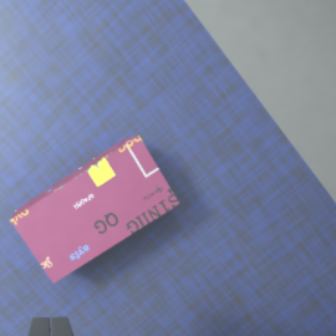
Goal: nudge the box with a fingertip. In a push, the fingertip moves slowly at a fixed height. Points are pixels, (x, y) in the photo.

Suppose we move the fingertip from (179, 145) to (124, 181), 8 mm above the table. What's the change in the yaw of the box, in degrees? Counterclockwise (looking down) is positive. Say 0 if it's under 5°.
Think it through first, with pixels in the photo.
In the photo, it goes mostly left.
The center of mass is at (90, 207).
The push's line passes through the center of mass.
Pushing left, through the center of mass, slides it with almost no turn.
Answer: 0
